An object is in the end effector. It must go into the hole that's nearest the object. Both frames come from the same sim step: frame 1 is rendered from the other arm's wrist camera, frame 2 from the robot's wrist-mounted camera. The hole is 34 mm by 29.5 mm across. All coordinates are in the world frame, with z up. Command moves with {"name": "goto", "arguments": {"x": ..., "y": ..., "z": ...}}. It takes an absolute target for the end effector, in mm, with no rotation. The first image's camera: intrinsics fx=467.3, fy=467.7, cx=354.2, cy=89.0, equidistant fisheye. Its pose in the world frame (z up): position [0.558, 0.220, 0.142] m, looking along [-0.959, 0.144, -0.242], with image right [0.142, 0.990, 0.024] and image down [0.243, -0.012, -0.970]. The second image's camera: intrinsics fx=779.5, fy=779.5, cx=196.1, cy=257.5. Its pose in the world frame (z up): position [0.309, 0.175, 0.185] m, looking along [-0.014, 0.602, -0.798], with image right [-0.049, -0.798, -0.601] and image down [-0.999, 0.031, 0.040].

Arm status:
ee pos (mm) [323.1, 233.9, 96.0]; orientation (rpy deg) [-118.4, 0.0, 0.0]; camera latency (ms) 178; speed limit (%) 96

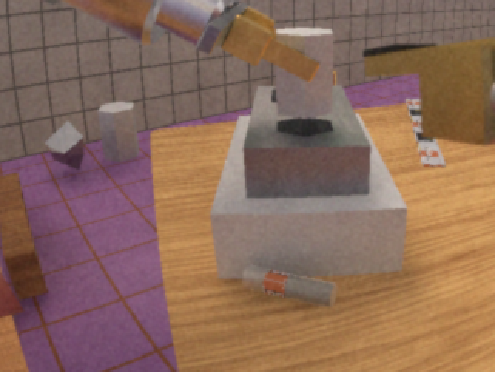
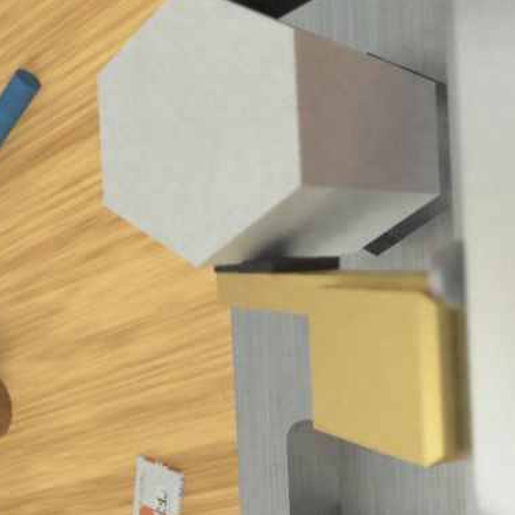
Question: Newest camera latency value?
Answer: 178 ms
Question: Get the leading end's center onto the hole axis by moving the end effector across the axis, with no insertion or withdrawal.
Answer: {"name": "goto", "arguments": {"x": 323.0, "y": 234.1, "z": 96.0}}
